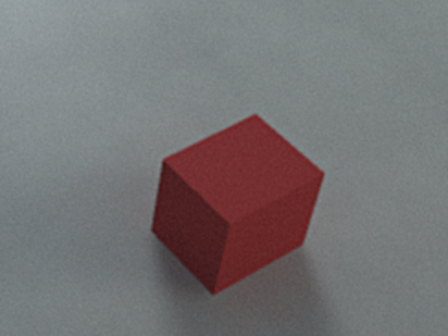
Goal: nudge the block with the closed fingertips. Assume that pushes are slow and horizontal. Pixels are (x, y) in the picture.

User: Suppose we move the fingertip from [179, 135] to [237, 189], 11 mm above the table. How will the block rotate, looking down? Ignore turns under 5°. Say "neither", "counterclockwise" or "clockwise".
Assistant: clockwise
